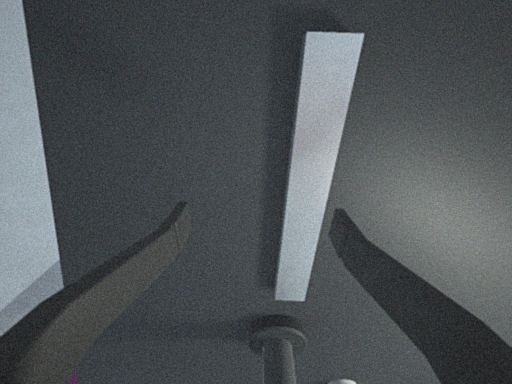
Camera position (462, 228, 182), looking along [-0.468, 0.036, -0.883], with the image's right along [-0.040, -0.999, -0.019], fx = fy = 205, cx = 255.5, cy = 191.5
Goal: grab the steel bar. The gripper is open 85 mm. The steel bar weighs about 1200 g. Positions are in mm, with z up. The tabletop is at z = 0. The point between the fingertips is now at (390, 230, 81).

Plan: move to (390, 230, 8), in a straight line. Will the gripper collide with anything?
Yes
